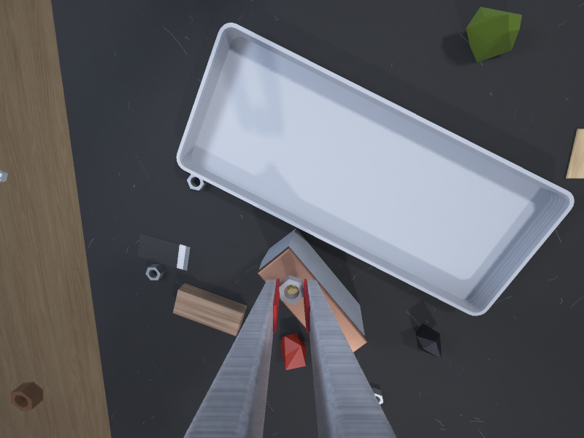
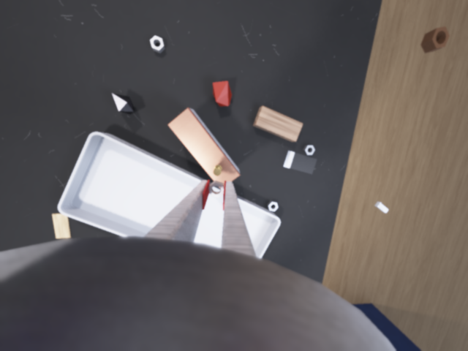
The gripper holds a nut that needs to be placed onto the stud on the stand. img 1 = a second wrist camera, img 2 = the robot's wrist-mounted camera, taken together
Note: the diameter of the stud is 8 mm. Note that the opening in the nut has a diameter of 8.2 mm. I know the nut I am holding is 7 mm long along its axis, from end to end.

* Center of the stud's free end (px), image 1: (293, 294)
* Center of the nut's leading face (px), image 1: (291, 287)
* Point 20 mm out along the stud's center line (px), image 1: (293, 309)
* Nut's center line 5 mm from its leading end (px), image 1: (291, 290)
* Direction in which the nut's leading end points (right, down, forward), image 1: [0.00, -0.16, 0.99]
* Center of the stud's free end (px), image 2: (217, 172)
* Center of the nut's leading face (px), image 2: (217, 187)
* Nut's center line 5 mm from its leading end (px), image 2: (216, 189)
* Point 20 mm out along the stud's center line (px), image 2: (215, 178)
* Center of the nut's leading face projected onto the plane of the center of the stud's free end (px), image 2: (218, 182)
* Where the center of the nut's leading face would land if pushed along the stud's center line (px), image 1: (291, 277)
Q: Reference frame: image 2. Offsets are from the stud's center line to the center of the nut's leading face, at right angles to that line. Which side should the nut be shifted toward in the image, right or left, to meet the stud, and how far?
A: Left, 3.3 mm
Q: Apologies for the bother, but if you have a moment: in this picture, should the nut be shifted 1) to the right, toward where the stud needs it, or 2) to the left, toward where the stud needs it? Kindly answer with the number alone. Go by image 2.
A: 2
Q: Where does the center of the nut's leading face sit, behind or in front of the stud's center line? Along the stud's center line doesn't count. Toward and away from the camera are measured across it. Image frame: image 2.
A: Behind
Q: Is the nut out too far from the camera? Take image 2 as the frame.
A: Yes
